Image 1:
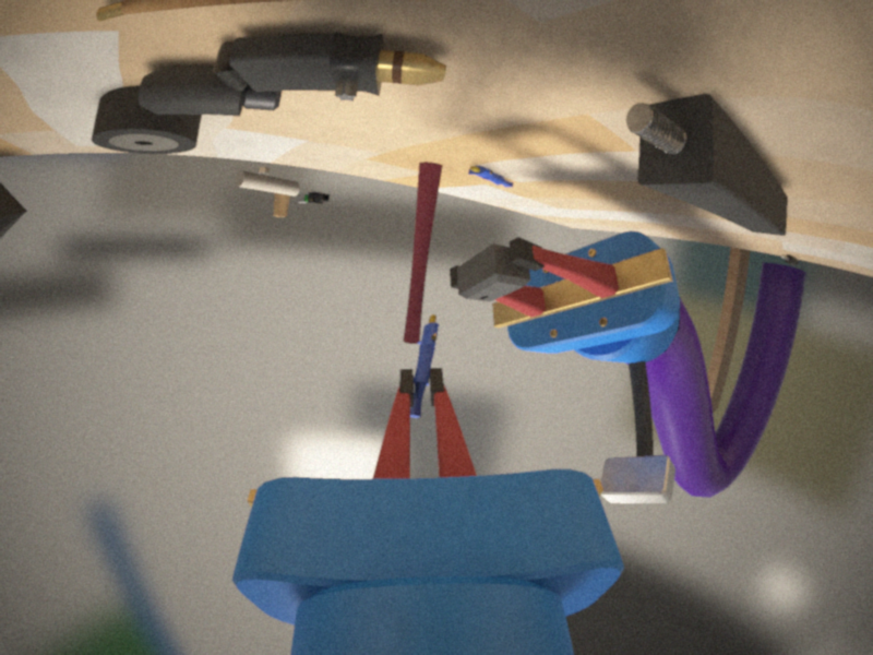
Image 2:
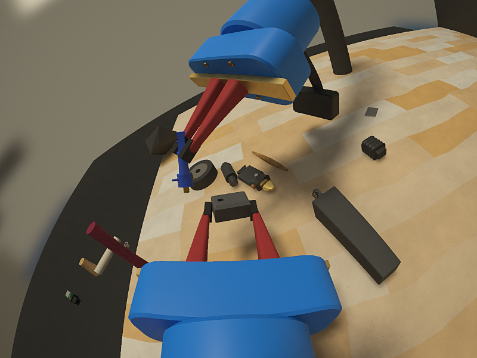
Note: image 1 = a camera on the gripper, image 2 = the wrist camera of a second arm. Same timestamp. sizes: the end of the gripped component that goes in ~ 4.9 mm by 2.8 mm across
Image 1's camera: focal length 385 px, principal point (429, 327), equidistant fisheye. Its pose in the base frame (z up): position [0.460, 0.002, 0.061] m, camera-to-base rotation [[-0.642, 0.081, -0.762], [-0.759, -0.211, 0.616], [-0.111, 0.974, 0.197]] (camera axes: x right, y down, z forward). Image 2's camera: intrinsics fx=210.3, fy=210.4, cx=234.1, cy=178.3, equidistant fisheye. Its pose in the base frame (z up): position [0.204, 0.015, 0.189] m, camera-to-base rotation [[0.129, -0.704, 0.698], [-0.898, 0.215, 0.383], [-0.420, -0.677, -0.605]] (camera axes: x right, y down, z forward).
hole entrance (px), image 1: (484, 297)
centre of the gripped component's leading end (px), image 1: (433, 316)
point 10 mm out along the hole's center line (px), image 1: (485, 318)
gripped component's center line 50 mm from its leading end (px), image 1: (414, 414)
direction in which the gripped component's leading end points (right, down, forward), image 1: [0.17, -0.92, 0.36]
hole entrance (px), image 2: (220, 199)
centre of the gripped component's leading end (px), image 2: (186, 192)
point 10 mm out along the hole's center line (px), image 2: (220, 189)
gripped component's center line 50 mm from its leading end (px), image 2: (180, 132)
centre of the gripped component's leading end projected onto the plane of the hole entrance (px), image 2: (187, 195)
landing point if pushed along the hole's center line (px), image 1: (432, 309)
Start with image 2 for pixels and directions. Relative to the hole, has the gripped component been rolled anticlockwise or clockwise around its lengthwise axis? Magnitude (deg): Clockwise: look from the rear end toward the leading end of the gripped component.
Can't tell exactly from this view: somewhere between 4° clockwise and 33° anticlockwise. A closer look or another angle would help.
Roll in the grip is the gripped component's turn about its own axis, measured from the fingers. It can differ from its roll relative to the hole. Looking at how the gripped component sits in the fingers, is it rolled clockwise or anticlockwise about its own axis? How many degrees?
Can't tell exactly from this view: somewhere between 43° clockwise and 6° clockwise. I'd look again from closer, or from another side.
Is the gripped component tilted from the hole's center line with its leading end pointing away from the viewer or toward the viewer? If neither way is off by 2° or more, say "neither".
toward
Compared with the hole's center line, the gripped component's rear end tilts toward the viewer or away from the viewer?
away
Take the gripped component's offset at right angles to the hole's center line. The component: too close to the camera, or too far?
Too far
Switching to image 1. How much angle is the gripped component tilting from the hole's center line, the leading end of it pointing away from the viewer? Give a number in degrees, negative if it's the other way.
+9
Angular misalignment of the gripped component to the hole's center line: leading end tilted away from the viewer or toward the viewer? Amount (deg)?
away, 9°
